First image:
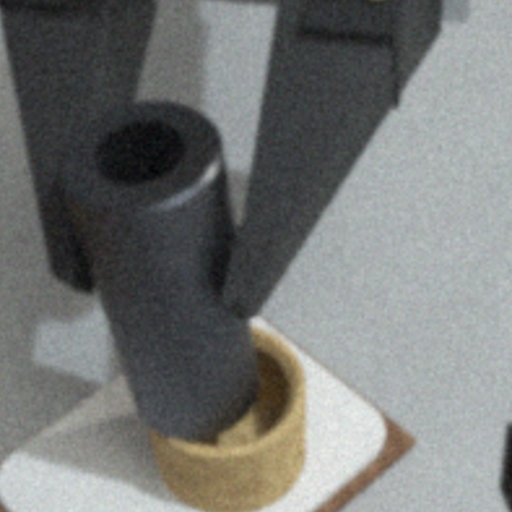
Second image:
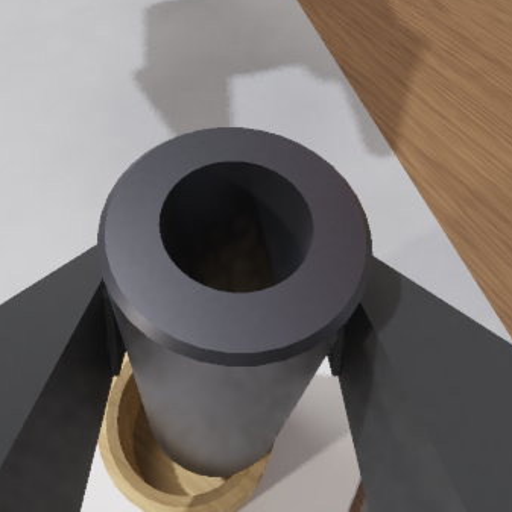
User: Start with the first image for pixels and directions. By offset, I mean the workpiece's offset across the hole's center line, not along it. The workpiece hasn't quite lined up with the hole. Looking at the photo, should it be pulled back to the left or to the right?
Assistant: It should be pulled back to the right.
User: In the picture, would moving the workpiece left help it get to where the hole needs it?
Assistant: No
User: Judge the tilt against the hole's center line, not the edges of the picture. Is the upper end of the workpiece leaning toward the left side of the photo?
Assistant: Yes
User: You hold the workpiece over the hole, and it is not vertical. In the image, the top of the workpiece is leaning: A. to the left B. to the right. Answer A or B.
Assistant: A
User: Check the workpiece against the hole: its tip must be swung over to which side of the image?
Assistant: Left
